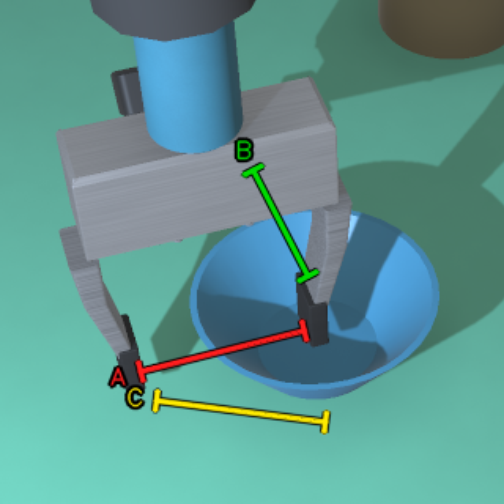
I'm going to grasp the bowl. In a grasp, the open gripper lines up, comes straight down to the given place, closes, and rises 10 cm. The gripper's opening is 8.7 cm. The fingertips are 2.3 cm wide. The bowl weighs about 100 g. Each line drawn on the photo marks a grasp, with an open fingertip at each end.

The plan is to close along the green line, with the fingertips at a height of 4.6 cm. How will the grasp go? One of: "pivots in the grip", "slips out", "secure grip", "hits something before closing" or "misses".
misses
